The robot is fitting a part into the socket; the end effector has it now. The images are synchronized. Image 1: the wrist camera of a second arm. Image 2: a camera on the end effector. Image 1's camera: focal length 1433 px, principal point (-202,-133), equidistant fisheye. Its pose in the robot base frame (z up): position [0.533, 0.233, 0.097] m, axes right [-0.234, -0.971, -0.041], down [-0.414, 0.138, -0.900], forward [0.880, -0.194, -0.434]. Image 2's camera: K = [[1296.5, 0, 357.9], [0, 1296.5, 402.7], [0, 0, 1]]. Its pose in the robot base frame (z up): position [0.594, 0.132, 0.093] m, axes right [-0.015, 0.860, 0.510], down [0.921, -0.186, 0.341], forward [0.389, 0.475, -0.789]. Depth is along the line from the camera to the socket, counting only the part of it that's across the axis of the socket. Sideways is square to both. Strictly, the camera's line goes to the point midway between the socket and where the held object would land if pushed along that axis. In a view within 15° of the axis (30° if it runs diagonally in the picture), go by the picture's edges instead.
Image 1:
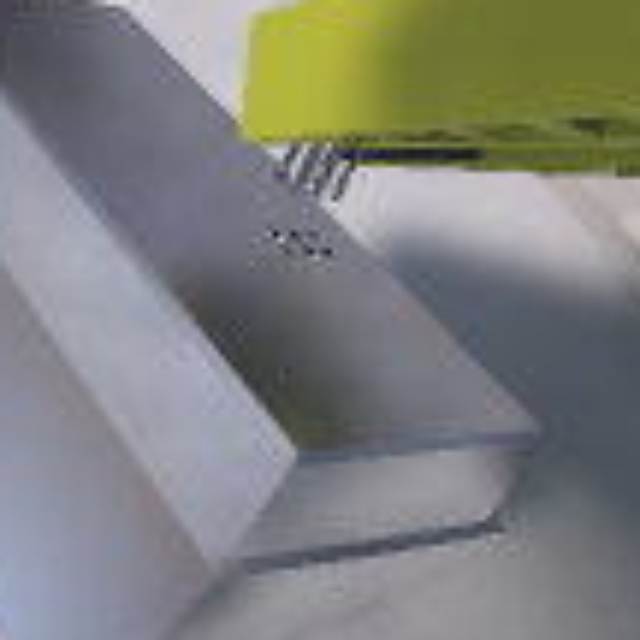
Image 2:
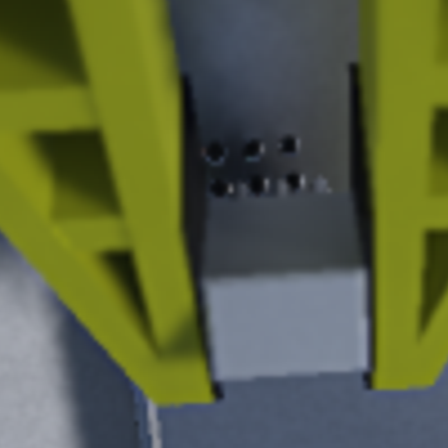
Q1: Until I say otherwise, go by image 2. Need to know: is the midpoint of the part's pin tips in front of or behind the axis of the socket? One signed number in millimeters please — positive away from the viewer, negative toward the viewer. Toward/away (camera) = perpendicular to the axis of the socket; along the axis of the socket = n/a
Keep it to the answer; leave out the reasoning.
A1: 1.6

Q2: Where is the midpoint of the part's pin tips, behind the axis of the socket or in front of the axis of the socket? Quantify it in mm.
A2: Behind, 1.6 mm

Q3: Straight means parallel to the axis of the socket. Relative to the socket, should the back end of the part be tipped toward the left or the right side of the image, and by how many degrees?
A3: Toward the right side, 4.4 degrees

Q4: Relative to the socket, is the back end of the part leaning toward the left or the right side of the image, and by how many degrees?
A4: Toward the left side, 4.4 degrees

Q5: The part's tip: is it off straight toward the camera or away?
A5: Toward, by 4.8°.

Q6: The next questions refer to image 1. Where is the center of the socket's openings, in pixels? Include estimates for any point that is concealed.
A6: (301,243)

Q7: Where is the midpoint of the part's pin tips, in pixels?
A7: (306,189)

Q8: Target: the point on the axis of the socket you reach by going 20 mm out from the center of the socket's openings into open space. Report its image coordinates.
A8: (407,51)

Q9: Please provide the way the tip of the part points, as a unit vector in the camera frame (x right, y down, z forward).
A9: [-0.37, 0.91, 0.18]

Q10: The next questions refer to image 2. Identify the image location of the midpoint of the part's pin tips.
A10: (282,205)

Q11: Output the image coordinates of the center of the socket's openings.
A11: (254,167)

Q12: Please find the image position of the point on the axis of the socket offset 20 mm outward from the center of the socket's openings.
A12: (273,260)

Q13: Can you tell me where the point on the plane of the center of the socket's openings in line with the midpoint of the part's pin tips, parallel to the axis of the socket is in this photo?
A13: (277,186)

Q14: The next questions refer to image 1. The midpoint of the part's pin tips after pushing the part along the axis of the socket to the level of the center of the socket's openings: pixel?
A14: (281,233)
